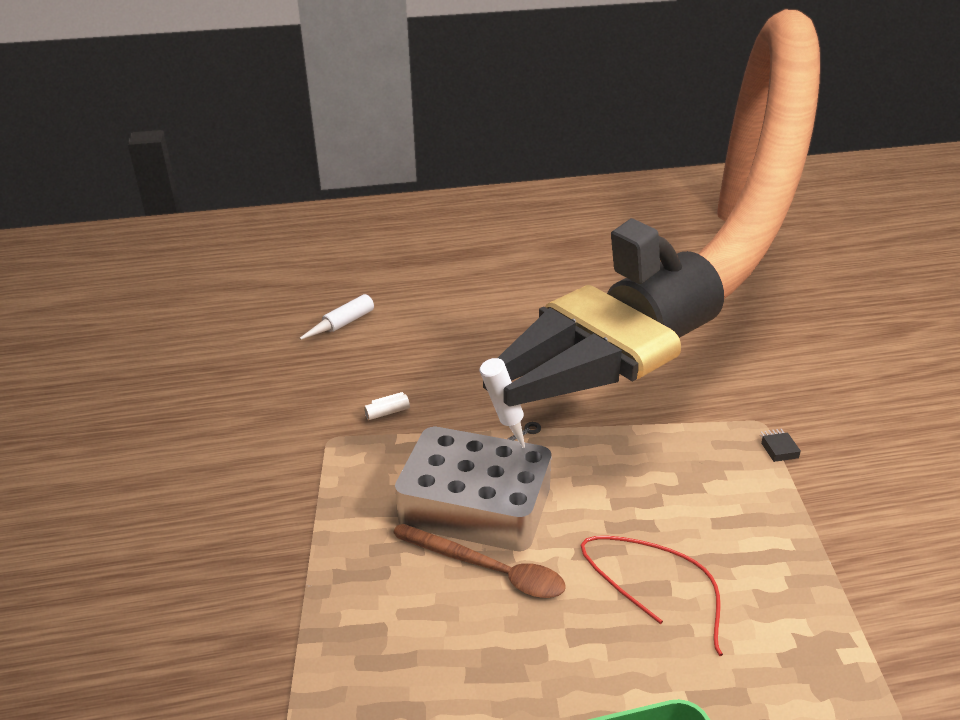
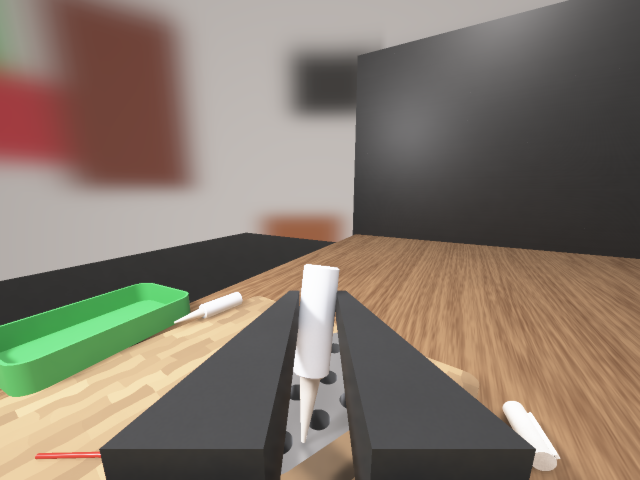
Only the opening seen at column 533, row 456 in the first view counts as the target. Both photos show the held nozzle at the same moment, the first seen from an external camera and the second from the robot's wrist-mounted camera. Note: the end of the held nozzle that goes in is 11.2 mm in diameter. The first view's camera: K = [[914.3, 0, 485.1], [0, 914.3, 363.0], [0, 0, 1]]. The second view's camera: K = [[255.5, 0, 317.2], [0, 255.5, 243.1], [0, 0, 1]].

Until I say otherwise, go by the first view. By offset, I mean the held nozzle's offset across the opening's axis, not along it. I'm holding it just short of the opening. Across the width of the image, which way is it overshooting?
To the left.
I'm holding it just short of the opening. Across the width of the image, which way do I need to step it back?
To the right.
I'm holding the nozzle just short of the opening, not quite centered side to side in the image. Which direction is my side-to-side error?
Leftward.
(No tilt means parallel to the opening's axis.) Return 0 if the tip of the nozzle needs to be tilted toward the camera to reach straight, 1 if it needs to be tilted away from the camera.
0
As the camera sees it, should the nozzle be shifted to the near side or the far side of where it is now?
the near side
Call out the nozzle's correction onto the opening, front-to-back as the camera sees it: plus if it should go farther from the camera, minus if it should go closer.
-9.3 mm
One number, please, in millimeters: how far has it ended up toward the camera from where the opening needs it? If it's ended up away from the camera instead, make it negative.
-9.3 mm
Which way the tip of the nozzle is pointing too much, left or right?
It points too much to the right.
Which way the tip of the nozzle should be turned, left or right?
It should be turned to the left.
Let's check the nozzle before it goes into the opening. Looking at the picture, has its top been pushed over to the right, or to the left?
Left
